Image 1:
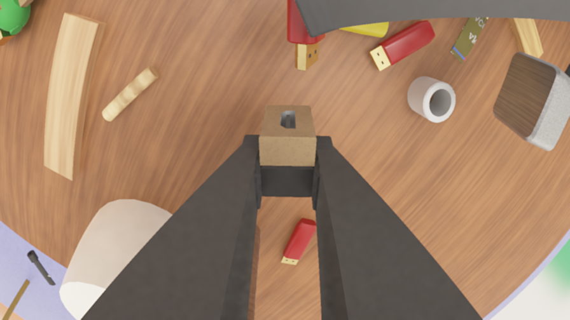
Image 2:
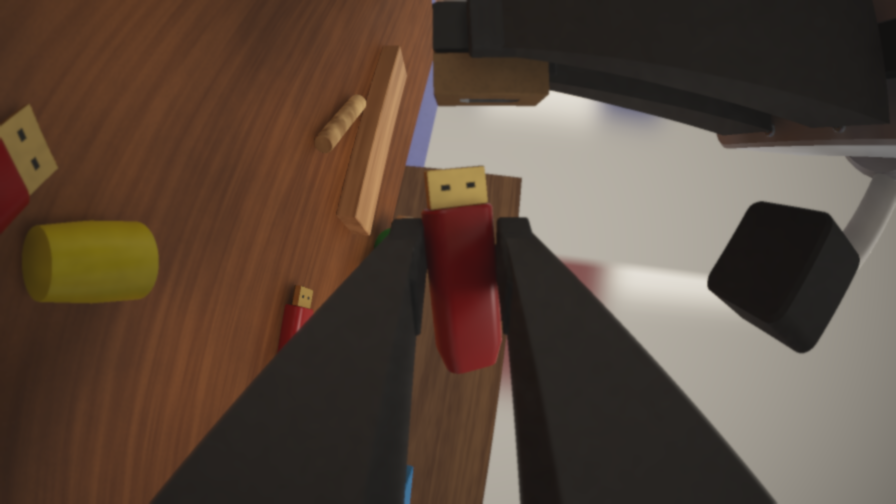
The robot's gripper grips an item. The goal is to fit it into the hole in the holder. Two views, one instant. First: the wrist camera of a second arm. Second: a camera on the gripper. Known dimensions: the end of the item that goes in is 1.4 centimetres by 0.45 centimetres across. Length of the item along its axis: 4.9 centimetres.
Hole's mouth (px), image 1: (288,118)
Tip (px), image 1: (306,64)
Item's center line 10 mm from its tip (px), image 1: (306,36)
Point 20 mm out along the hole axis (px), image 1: (288,60)
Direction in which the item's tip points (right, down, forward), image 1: [0.00, 0.79, 0.61]
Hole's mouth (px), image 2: (489,100)
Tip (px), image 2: (452,168)
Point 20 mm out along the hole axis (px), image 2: (490,181)
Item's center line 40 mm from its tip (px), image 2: (468,331)
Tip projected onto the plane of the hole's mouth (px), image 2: (451,96)
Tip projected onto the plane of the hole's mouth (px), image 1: (304,109)
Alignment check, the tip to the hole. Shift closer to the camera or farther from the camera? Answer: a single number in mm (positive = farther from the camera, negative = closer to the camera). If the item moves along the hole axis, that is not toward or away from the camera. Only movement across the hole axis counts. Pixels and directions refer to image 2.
+6.2
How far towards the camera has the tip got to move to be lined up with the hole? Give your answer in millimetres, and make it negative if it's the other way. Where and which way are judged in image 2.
-6.2
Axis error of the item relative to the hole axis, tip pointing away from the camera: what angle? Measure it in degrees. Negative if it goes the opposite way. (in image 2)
-1
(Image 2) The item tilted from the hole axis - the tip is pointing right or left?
Left
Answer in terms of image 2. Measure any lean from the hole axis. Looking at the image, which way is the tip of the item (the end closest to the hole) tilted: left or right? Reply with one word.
left
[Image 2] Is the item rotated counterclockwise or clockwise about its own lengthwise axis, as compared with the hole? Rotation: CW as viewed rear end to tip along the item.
Clockwise
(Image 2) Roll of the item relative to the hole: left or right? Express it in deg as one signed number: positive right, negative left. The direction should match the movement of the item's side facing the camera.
+22
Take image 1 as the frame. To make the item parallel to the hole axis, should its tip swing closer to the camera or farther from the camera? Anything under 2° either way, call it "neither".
Closer
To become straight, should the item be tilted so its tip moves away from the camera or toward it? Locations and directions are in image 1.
It should be tilted so its tip moves toward the camera.
